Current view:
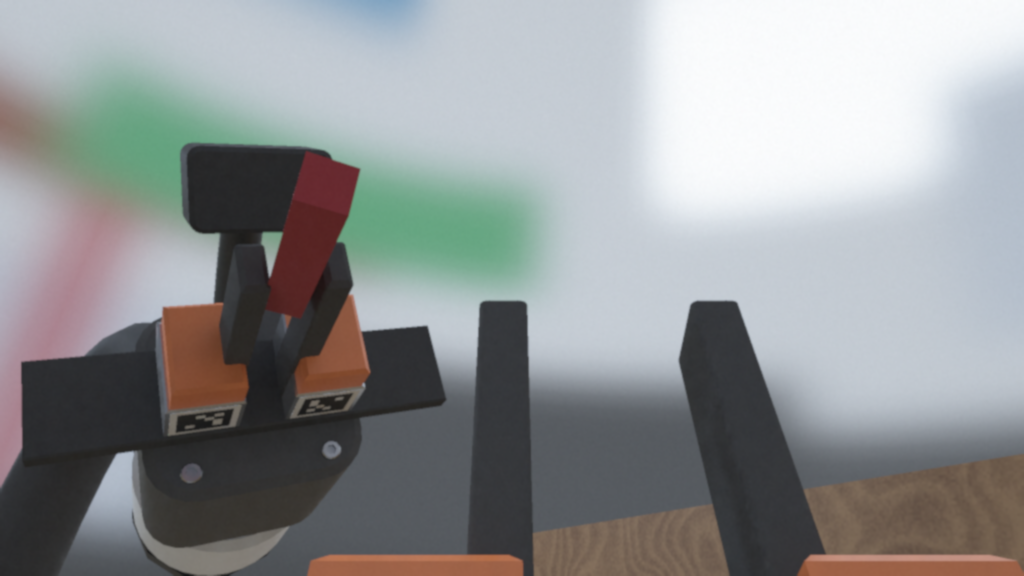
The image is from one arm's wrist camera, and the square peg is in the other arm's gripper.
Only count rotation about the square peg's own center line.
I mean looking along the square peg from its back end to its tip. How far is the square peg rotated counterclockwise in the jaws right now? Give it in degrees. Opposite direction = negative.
21

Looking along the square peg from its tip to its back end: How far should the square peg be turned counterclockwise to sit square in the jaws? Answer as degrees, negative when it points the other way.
21
